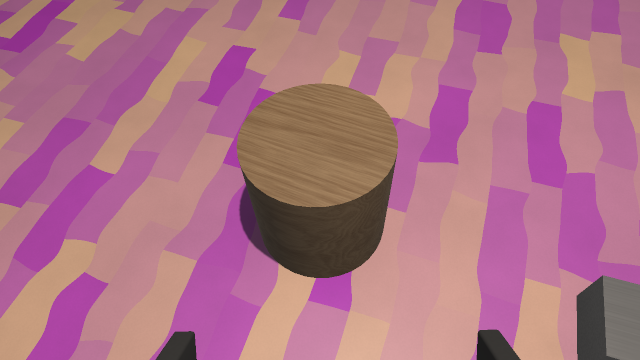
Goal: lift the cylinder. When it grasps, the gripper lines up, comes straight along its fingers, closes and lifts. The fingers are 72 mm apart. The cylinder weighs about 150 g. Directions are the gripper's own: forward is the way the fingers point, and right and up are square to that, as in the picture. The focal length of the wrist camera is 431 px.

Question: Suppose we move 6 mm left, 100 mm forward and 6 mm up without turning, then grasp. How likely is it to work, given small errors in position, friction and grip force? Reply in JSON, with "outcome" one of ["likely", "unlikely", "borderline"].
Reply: {"outcome": "borderline"}
